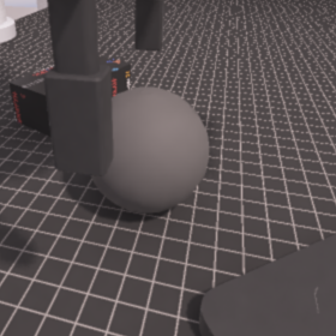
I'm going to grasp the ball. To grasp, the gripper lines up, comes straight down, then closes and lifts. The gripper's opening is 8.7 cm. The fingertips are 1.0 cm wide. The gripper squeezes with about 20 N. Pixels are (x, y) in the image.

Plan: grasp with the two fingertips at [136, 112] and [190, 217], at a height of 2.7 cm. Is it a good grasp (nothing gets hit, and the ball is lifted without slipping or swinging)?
Yes
